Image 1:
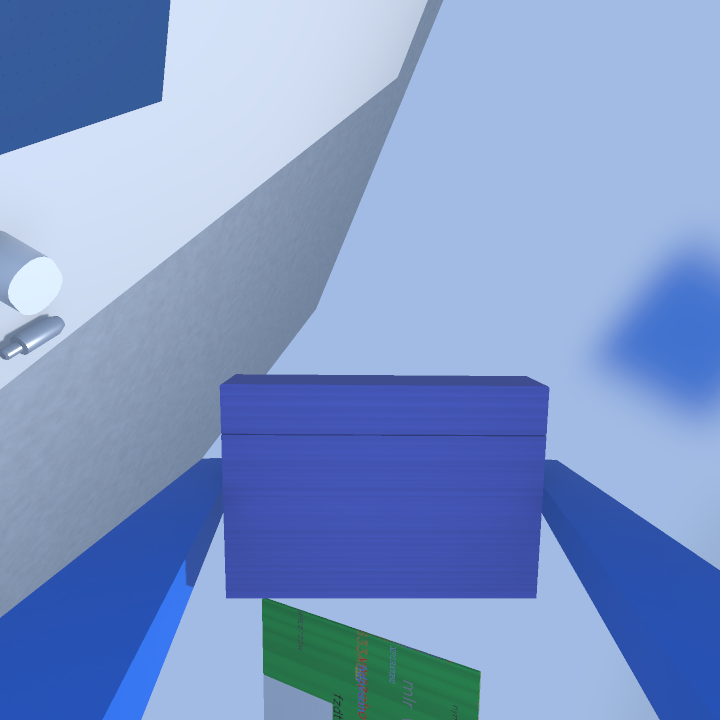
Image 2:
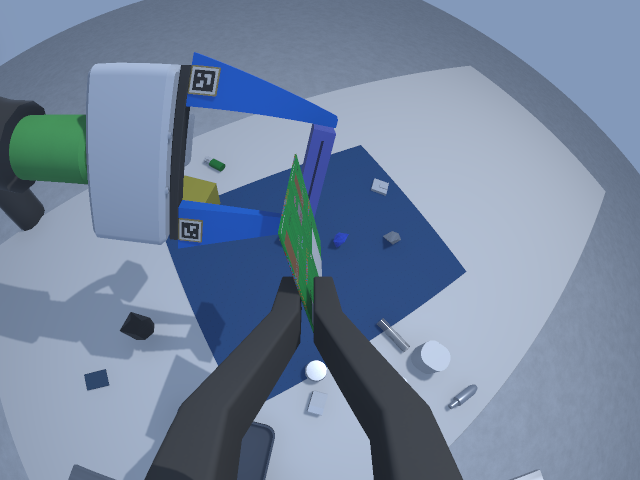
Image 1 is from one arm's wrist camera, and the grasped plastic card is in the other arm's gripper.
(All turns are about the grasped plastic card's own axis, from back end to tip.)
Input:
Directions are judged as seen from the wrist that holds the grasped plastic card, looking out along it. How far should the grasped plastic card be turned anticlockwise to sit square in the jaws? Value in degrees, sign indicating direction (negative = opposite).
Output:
-14
